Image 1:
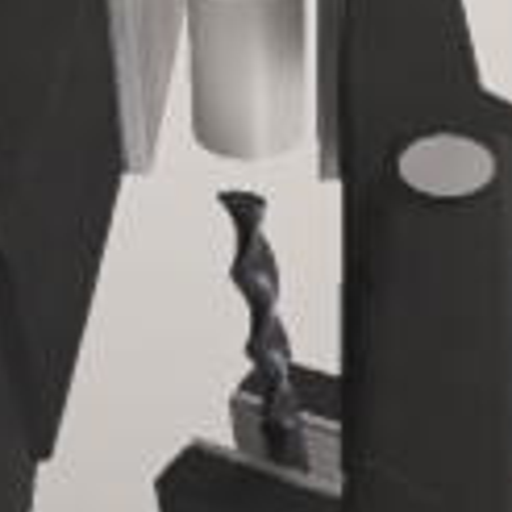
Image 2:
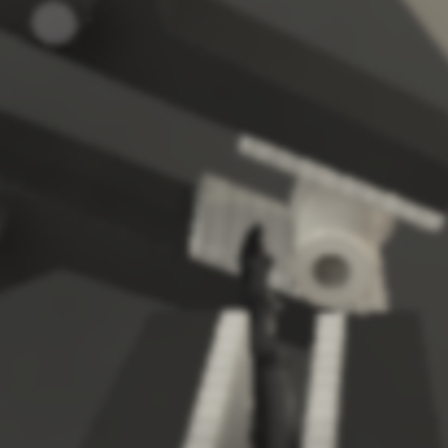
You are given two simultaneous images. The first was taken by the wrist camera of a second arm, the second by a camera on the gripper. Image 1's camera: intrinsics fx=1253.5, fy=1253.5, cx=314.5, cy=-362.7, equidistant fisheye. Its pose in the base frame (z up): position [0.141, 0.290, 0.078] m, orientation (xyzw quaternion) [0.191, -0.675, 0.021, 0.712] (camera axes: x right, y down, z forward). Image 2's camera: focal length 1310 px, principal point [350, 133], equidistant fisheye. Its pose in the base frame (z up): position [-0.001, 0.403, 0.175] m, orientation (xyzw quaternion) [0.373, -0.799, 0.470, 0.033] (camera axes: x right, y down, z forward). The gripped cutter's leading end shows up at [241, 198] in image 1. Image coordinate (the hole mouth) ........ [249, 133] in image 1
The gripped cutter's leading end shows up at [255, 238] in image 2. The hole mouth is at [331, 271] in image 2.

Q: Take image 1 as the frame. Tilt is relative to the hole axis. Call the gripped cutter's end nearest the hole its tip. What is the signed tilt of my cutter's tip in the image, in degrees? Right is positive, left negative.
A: -5°

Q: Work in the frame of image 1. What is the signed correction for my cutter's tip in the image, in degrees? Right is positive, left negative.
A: 5°

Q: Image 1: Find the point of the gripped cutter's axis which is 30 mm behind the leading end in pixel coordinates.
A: [279, 417]

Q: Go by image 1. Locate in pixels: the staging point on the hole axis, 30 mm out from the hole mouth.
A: [256, 385]

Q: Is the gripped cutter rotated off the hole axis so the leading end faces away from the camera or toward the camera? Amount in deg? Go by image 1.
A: Toward, 9 deg

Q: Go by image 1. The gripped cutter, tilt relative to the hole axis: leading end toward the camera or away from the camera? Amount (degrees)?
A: Toward, 9 deg

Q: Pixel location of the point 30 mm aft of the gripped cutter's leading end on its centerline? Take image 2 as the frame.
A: [268, 380]

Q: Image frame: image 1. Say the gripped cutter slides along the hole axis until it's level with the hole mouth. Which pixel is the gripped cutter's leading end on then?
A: [240, 192]

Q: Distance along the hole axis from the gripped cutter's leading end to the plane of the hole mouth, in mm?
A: 0.6 mm

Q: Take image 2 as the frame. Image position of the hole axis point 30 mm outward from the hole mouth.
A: [302, 419]

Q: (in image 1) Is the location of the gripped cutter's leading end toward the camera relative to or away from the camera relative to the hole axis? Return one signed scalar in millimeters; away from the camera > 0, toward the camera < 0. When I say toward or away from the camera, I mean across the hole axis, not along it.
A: -8.9

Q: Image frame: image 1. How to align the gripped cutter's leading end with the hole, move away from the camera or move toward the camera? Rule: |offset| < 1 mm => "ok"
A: Away

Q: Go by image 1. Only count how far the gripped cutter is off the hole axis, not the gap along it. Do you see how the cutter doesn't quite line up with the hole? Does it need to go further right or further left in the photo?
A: It needs to go further right.

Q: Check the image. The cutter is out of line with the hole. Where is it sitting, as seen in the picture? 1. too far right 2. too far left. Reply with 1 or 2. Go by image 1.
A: 2

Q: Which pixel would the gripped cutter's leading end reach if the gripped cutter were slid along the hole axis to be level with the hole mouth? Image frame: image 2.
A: [256, 236]

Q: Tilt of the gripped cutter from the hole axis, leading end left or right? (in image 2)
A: Left

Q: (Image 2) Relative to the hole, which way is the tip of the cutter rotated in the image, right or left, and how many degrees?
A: Left, 10 degrees
